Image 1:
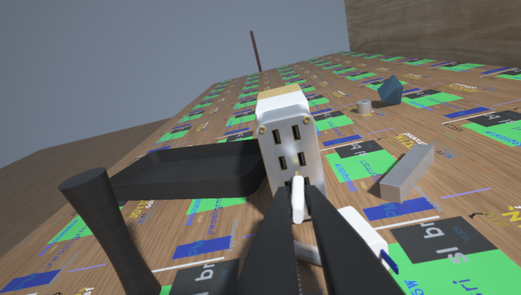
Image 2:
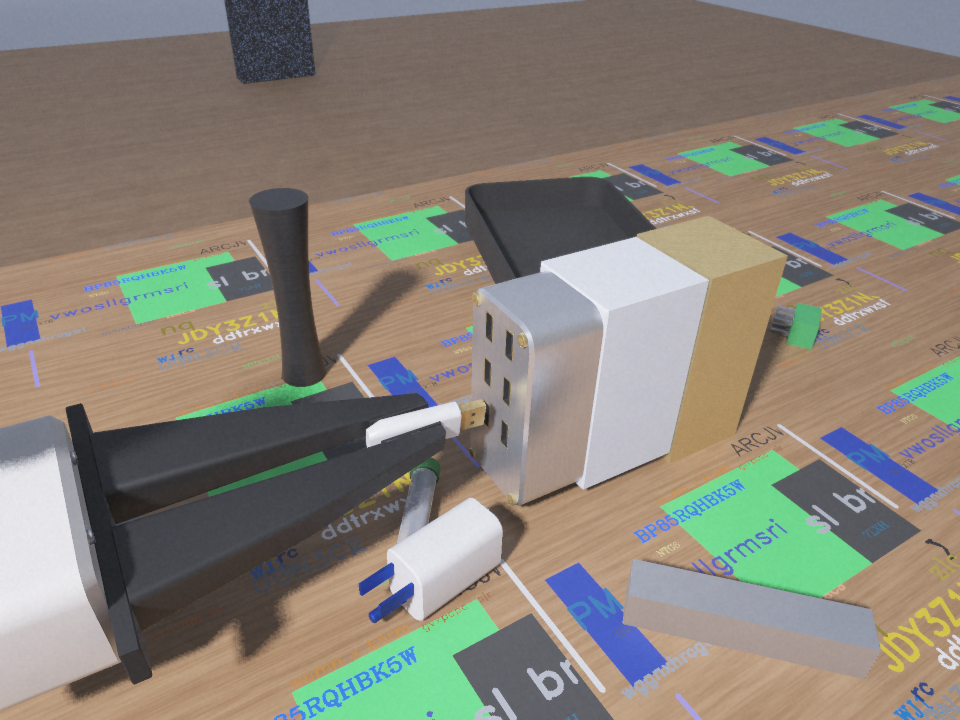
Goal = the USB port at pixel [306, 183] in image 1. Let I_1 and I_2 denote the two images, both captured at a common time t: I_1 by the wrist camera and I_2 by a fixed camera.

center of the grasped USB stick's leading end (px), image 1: (298, 177)
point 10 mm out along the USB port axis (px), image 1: (308, 189)
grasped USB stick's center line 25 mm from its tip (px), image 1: (298, 194)
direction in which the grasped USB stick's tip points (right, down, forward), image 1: [0.14, -0.38, 0.91]
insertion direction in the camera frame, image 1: [0.03, -0.37, 0.93]
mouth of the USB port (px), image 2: (504, 433)
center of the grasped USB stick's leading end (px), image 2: (482, 411)
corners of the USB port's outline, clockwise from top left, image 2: (502, 419), (508, 426), (506, 447), (500, 441)
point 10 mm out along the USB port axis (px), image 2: (484, 441)
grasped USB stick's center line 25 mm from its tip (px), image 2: (428, 425)
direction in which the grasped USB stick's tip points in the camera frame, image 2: [0.92, -0.21, 0.34]
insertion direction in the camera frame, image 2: [0.87, -0.27, 0.42]
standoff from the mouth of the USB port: 0.80 cm
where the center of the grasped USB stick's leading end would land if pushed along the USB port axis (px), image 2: (498, 406)
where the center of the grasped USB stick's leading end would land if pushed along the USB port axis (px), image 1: (297, 173)

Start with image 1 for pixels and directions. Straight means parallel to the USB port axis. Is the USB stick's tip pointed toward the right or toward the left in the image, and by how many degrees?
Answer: Toward the right, 6°

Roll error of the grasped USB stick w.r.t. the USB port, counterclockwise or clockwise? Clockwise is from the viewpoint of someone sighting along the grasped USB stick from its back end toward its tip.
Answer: clockwise

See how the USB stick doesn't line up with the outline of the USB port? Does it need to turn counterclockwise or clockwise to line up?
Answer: counterclockwise

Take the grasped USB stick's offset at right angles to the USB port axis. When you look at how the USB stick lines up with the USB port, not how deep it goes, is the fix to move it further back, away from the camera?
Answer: Yes

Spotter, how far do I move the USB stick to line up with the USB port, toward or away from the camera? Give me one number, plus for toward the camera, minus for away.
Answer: -11.6 mm
